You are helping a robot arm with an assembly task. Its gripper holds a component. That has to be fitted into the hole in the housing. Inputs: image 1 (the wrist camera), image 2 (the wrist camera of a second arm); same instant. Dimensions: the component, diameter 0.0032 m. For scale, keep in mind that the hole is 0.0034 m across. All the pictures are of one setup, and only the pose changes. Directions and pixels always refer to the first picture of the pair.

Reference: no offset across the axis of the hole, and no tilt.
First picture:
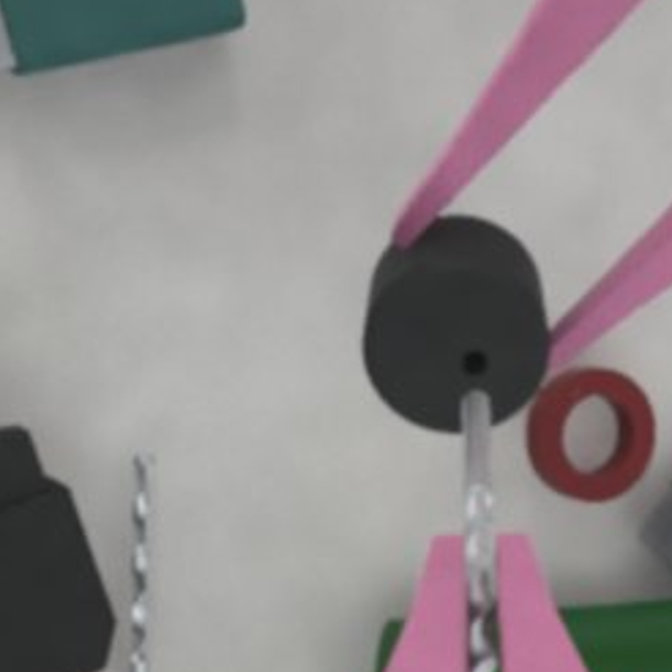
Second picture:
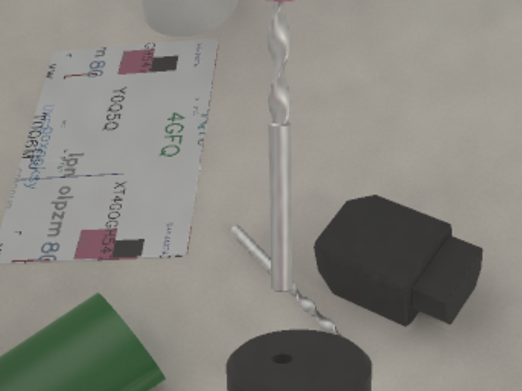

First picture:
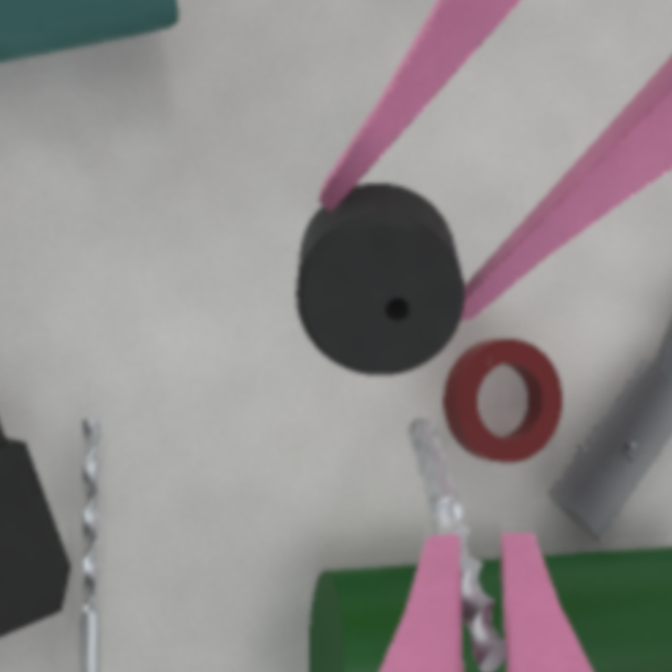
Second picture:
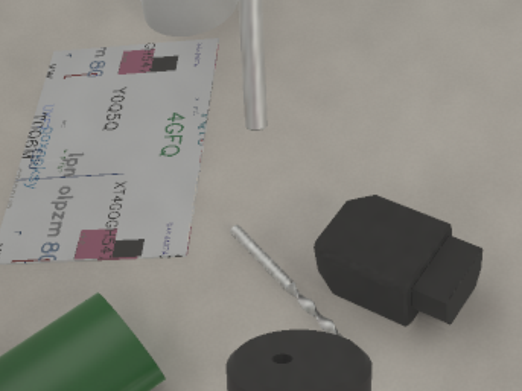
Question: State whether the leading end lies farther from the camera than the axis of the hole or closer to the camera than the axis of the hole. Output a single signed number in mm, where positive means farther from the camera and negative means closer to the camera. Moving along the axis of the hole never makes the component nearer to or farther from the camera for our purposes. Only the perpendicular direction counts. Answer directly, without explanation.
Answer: 3.3
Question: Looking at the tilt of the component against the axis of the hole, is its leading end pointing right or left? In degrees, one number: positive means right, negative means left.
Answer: -4
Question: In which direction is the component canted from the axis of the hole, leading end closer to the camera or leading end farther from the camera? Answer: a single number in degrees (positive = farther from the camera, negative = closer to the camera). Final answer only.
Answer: 2
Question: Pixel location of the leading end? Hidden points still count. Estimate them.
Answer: (420, 429)
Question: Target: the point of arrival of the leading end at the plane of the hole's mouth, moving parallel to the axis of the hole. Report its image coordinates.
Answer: (409, 331)

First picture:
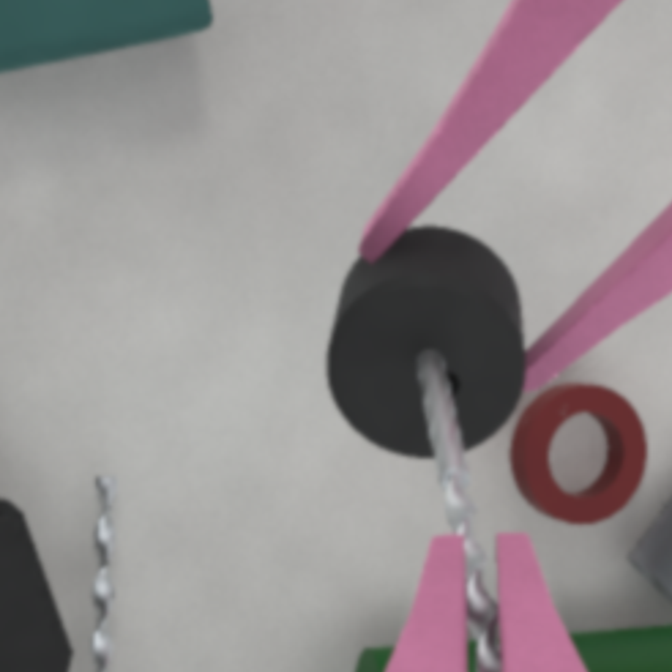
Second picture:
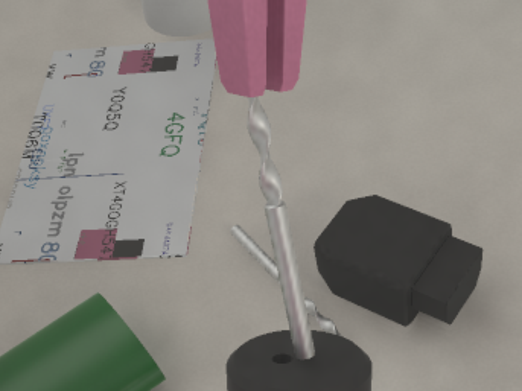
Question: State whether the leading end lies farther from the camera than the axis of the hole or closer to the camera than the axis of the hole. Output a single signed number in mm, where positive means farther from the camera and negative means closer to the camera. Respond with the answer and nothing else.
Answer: -3.4
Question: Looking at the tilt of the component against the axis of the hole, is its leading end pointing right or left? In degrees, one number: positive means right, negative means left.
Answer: -8
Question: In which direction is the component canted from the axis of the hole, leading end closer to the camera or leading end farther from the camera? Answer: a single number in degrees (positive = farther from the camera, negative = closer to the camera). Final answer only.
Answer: -7
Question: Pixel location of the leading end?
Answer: (429, 360)
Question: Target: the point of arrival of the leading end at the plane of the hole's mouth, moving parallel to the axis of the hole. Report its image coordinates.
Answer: (429, 356)
